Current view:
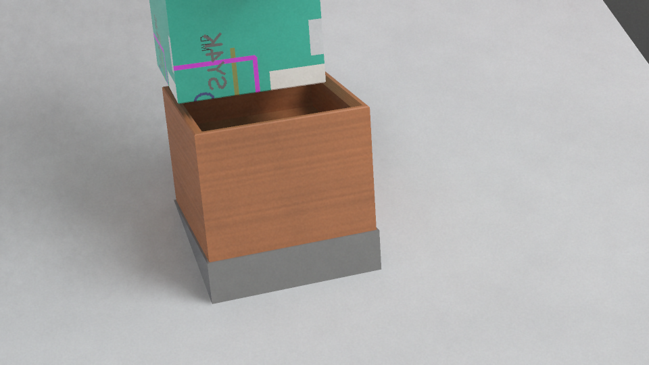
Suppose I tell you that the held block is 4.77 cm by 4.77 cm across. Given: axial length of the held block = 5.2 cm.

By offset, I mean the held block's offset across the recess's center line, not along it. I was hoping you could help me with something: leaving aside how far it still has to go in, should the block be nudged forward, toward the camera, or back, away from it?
forward
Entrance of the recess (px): (260, 95)
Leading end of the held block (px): (238, 74)
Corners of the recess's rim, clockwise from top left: (174, 87), (309, 67), (354, 104), (203, 129)
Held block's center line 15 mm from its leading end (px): (233, 30)
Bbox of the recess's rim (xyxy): [174, 67, 354, 129]
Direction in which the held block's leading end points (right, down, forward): [0.07, 0.93, 0.37]
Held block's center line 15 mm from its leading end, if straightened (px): (233, 30)
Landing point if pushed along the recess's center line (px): (239, 89)
